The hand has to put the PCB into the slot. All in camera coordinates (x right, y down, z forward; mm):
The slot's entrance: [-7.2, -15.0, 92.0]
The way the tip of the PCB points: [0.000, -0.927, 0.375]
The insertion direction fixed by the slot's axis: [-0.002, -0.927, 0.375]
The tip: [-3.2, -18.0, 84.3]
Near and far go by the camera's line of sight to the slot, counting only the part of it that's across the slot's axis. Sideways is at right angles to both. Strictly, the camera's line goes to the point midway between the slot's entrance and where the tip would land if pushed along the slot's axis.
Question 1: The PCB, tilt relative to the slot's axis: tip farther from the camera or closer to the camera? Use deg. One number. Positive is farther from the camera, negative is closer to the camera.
0

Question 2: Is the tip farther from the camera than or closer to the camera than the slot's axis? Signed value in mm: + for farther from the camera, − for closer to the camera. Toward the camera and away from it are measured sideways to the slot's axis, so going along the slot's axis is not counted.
-8.5

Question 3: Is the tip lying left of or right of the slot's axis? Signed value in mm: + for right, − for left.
3.4
